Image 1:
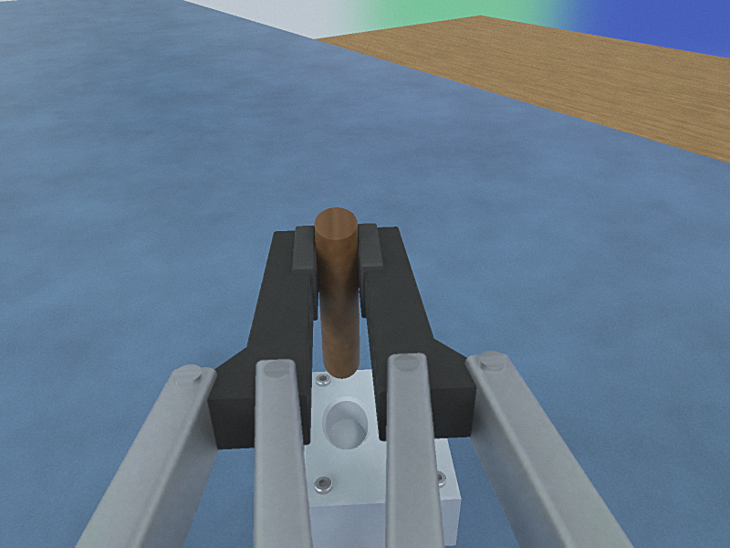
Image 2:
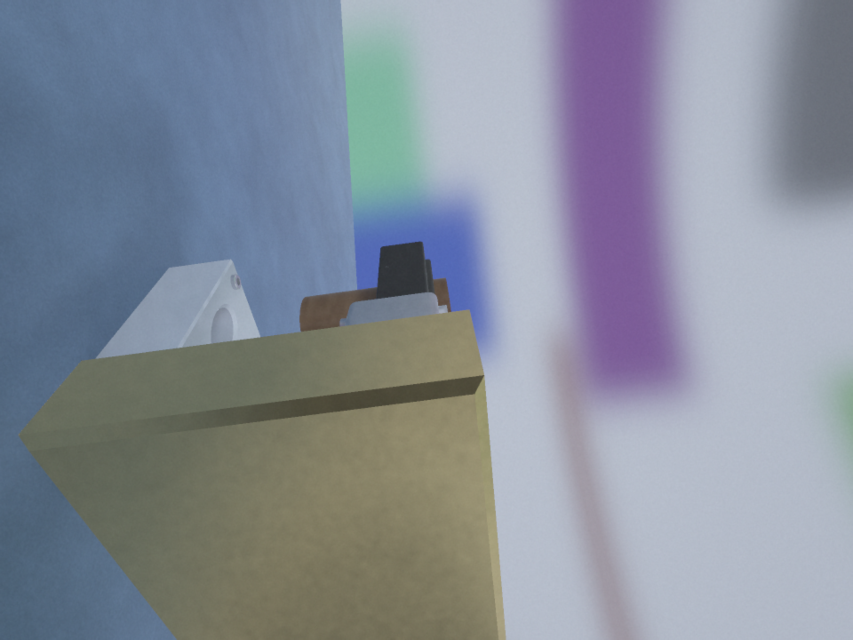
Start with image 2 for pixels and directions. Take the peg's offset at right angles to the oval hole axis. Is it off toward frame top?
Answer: Yes

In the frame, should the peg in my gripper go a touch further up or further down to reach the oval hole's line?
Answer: down
